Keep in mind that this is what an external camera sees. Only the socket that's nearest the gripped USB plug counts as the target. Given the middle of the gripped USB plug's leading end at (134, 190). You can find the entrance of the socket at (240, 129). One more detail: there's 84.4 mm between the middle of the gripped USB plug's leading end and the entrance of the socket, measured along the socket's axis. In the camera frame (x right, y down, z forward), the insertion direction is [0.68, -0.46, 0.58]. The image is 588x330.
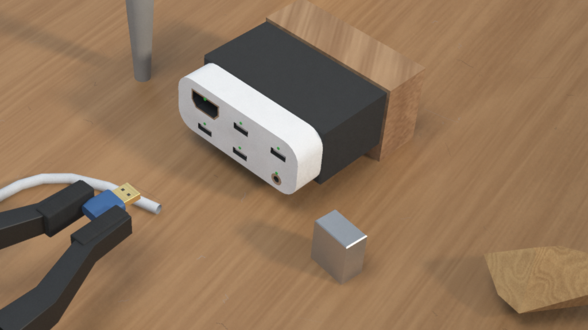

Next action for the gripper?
Tilt the gripped USB plug's back end 2 degrees toward the bottom of the picture, pivoting on its leading end. Shift the gripped USB plug 0.24 cm toward the bottom of the picture and 0.28 cm away from the viewer. Then slide it straight in.
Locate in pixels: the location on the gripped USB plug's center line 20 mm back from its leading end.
(105, 206)
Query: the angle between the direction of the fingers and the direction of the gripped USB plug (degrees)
5
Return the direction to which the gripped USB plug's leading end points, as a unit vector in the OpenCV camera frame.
[0.71, -0.44, 0.55]
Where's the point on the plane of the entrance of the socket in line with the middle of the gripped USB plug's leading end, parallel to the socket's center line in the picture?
(240, 124)
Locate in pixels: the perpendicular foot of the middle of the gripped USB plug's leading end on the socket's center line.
(134, 195)
